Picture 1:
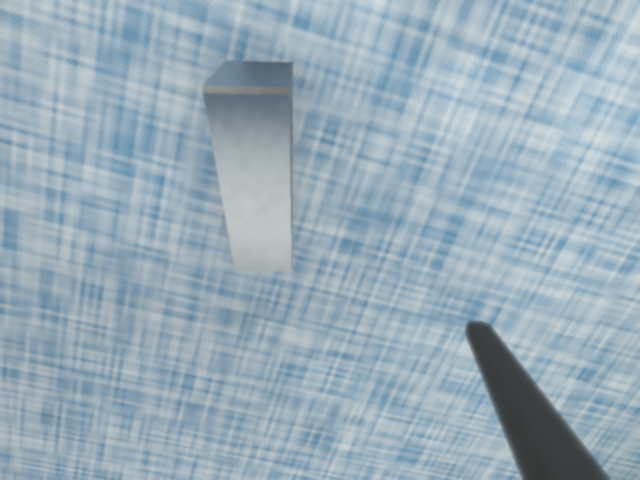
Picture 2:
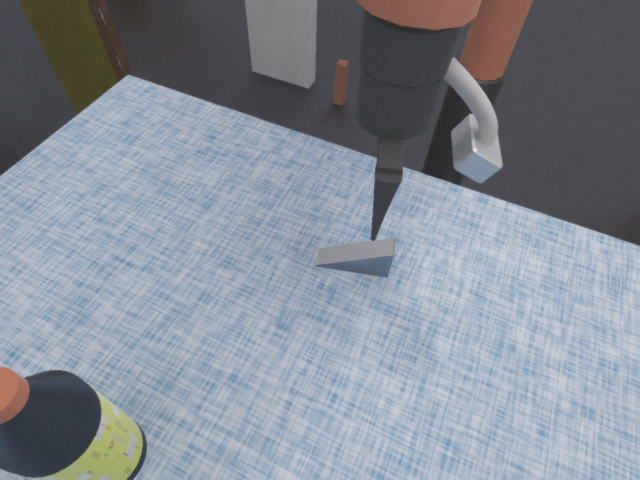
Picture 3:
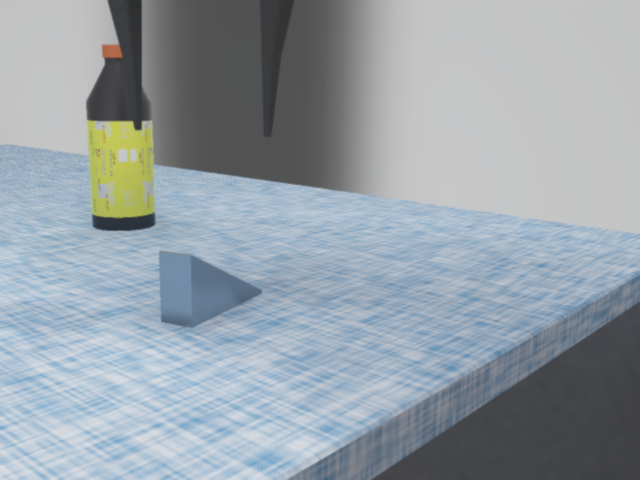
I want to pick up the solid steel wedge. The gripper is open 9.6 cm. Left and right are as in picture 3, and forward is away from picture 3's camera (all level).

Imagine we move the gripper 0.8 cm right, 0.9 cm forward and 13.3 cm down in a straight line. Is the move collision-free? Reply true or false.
false
